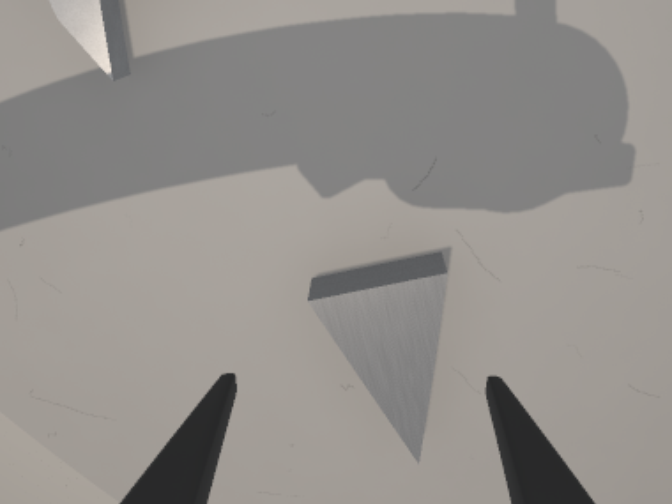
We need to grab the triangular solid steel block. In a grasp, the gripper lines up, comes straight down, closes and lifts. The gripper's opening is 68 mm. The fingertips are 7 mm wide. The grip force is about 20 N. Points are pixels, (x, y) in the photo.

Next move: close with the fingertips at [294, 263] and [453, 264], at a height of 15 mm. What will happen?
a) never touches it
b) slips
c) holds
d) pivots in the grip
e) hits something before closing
b
